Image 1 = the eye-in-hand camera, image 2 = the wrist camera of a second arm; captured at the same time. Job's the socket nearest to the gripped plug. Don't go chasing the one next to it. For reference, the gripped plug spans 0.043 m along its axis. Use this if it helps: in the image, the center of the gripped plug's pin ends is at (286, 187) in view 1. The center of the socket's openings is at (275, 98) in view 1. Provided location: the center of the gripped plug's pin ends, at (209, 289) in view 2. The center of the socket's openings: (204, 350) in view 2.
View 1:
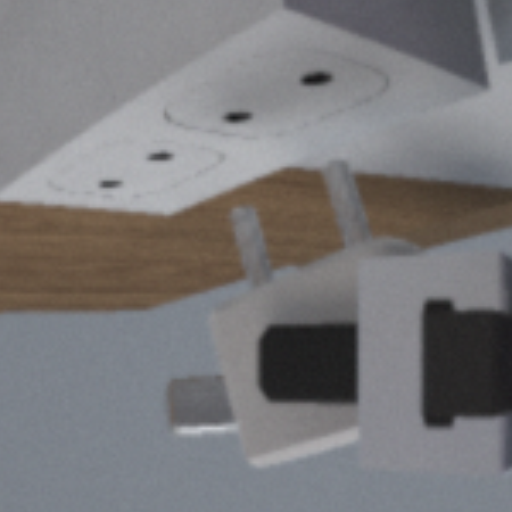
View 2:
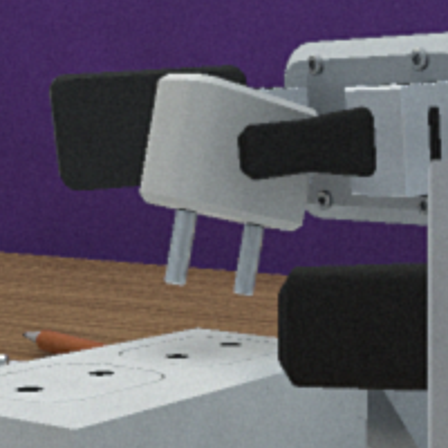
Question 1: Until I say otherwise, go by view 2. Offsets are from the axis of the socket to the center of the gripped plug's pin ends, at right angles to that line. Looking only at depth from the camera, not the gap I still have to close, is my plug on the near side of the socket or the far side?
It's on the near side.
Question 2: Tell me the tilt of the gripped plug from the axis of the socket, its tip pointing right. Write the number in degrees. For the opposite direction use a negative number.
-9
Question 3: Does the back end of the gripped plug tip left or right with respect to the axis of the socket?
Right
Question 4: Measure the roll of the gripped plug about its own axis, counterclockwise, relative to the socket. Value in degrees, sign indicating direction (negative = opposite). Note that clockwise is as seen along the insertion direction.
-14
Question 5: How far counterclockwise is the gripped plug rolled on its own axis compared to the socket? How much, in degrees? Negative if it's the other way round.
-14
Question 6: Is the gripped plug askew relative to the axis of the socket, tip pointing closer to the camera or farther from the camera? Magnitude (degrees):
Closer, 6°
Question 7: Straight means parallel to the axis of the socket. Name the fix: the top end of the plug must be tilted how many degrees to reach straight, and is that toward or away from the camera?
6 degrees toward the camera
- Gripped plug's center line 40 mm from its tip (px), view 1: (354, 423)
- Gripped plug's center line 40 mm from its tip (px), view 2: (241, 105)
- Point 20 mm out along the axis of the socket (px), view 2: (204, 259)
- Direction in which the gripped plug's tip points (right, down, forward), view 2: [-0.17, 0.98, 0.03]
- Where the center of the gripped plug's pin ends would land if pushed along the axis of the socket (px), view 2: (209, 353)
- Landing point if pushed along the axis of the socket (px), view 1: (278, 108)
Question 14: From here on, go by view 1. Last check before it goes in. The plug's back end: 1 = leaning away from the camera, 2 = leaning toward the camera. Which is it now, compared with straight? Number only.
2
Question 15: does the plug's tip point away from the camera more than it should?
yes
